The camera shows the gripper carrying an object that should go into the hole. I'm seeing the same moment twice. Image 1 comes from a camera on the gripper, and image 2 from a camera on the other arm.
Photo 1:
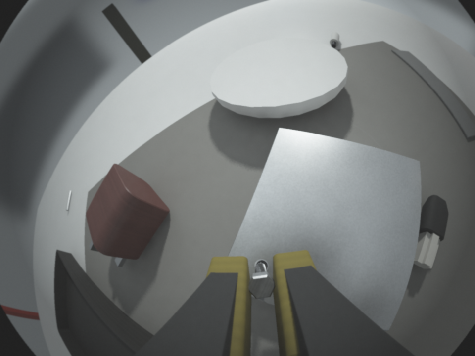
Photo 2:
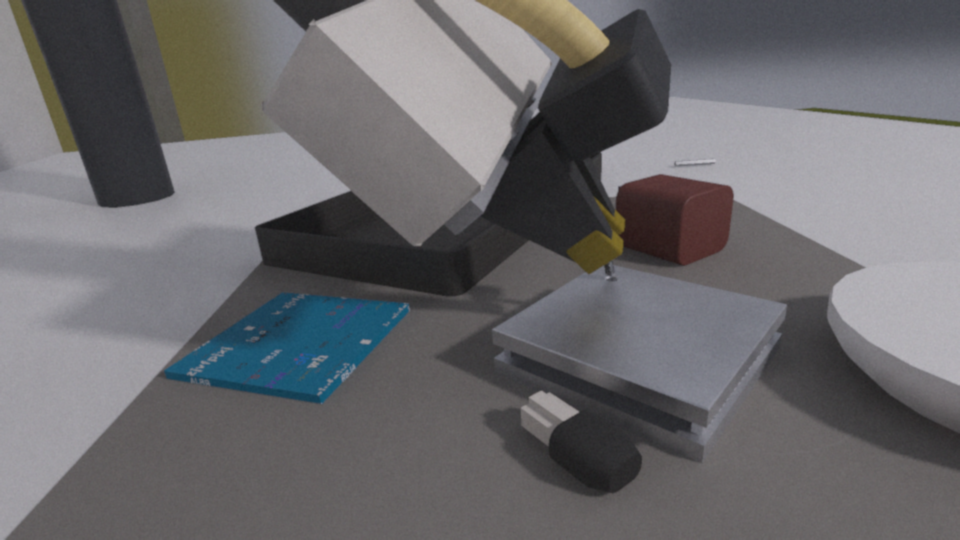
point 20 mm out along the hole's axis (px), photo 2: (613, 233)
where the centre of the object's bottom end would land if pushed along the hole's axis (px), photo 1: (262, 267)
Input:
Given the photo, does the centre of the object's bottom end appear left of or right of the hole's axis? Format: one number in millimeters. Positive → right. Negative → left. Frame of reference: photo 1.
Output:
0
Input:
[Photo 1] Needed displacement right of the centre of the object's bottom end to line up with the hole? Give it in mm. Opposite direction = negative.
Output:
0
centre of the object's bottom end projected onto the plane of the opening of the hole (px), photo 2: (610, 279)
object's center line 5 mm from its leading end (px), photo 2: (608, 263)
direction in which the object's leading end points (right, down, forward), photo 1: [0.08, 0.29, 0.95]
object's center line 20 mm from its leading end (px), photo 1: (261, 286)
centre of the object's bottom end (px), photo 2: (610, 273)
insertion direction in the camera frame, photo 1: [0.31, 0.43, 0.85]
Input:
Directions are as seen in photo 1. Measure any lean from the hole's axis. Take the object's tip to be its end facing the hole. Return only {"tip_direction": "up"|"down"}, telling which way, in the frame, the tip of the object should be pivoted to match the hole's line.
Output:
{"tip_direction": "down"}
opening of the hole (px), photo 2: (611, 279)
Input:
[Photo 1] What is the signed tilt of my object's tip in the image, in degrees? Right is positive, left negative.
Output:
-13°
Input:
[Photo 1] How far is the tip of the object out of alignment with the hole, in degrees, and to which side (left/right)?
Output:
13 degrees, left
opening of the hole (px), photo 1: (261, 265)
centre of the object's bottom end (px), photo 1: (260, 267)
